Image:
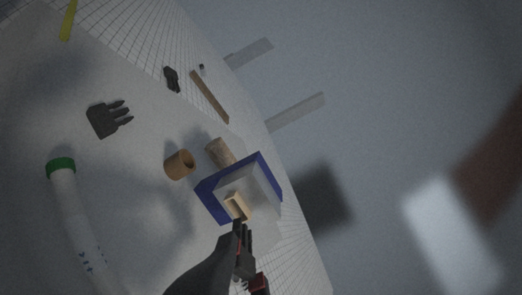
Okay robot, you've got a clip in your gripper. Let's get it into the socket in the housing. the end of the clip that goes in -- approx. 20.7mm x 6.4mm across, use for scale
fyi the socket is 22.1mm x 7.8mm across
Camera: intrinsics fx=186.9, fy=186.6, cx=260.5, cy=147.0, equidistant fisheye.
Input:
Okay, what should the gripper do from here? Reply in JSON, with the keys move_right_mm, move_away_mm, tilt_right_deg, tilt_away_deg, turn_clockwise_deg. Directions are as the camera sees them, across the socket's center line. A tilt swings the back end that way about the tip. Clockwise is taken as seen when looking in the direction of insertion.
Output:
{"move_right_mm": -7.1, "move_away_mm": -4.7, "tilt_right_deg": -11, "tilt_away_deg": -12, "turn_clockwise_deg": -7}
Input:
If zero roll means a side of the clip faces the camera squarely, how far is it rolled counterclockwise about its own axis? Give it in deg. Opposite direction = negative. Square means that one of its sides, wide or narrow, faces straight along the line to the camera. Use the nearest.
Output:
+27
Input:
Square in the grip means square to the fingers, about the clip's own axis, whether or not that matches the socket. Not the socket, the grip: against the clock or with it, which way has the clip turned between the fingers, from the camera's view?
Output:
with
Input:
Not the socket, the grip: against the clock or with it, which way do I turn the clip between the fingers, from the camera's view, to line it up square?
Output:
against
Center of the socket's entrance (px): [237, 210]
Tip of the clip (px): [242, 225]
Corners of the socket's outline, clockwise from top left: [225, 201], [233, 197], [248, 219], [240, 222]
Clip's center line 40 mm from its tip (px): [242, 274]
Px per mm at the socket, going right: 1.3
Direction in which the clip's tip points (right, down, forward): [-0.06, -0.49, 0.87]
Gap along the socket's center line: 9 mm
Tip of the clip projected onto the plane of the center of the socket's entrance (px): [244, 217]
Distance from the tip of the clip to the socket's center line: 9 mm
